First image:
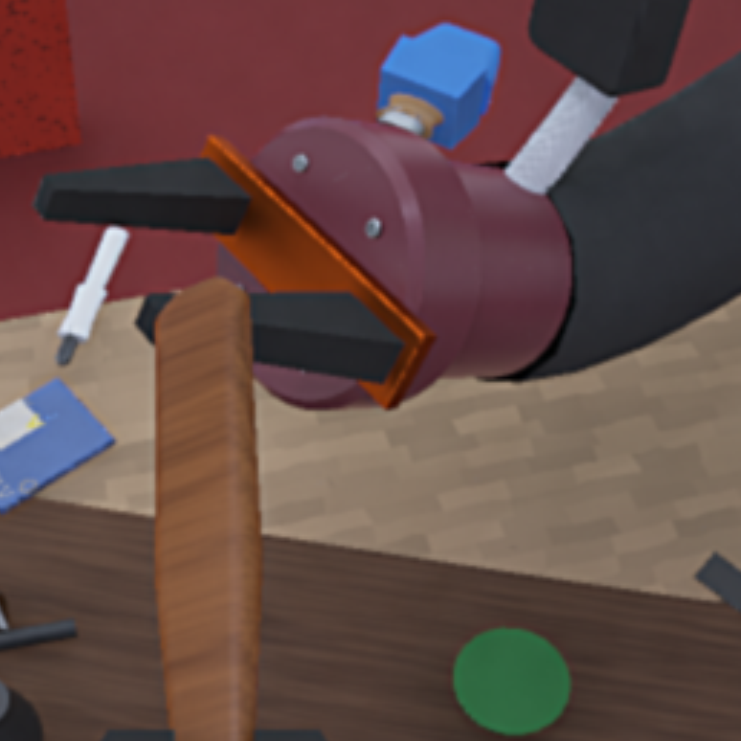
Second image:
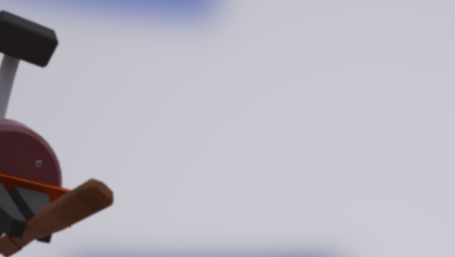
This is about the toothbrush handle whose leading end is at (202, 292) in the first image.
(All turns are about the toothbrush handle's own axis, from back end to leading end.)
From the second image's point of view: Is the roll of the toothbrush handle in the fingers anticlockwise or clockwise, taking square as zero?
clockwise
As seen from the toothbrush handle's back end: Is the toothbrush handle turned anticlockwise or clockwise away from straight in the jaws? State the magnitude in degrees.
29° anticlockwise
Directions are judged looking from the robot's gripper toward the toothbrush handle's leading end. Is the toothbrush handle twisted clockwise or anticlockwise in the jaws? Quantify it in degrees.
29° anticlockwise
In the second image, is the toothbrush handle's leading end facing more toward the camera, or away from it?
toward
